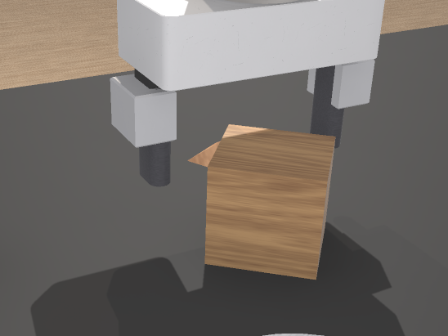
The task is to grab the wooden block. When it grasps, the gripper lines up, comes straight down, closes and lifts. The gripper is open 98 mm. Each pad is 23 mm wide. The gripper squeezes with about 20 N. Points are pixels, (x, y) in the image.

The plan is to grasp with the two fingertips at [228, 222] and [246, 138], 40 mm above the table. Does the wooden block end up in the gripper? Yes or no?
Yes
